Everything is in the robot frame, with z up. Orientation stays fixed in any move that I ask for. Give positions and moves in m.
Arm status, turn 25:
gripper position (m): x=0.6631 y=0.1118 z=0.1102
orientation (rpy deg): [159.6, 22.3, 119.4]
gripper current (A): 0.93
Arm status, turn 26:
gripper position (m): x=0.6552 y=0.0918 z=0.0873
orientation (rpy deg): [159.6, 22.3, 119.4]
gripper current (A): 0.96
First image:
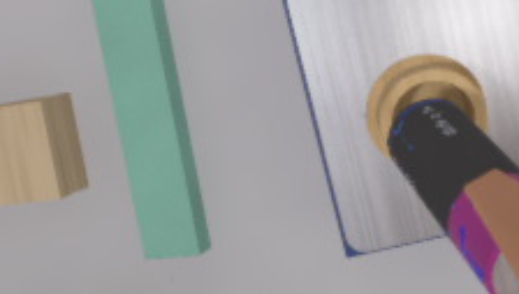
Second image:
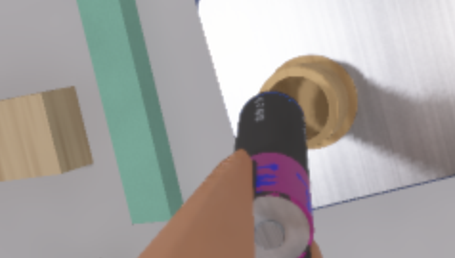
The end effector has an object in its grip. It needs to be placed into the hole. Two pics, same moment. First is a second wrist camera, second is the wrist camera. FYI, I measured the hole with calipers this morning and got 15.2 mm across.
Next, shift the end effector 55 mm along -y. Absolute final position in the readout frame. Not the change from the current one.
x=0.6552 y=0.0368 z=0.0873
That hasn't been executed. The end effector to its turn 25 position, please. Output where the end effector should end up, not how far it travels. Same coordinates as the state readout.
x=0.6631 y=0.1118 z=0.1102
